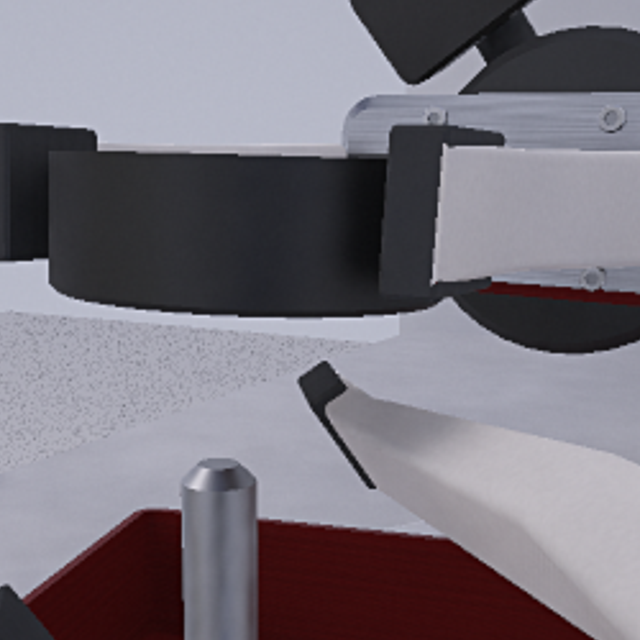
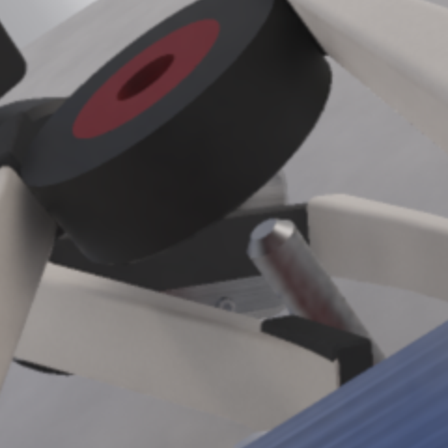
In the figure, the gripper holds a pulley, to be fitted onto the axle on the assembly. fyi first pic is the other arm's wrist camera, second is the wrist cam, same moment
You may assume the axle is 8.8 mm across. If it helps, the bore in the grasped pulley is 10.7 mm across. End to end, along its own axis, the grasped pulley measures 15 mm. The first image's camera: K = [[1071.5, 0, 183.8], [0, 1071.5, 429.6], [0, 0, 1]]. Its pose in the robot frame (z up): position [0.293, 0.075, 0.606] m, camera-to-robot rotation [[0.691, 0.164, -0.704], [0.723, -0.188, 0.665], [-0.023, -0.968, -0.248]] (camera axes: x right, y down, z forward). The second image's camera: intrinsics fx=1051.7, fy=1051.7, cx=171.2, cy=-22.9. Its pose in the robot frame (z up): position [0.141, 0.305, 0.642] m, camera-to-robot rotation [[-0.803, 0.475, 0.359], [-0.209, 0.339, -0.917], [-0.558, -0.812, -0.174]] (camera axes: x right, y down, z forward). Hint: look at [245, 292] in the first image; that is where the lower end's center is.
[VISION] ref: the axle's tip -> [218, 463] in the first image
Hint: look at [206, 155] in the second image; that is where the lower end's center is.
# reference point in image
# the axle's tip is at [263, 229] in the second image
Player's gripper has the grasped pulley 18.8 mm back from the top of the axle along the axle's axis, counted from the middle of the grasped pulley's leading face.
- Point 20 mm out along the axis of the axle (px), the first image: [215, 290]
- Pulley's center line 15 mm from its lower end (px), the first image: [250, 161]
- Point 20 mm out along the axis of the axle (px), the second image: [195, 132]
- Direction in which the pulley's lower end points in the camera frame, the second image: [0.59, 0.78, 0.21]
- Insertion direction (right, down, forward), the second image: [0.56, 0.81, 0.17]
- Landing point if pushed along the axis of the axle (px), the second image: [273, 250]
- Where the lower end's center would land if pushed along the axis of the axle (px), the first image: [246, 445]
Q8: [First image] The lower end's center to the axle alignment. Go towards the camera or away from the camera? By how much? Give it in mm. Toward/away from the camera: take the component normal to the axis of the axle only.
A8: Towards, 8 mm
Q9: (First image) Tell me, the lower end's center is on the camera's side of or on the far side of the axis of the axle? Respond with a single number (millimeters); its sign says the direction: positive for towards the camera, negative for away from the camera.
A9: -8
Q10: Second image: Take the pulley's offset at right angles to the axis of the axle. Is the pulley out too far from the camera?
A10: No
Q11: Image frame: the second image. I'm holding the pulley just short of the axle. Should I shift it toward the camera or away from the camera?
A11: I should shift it away from the camera.
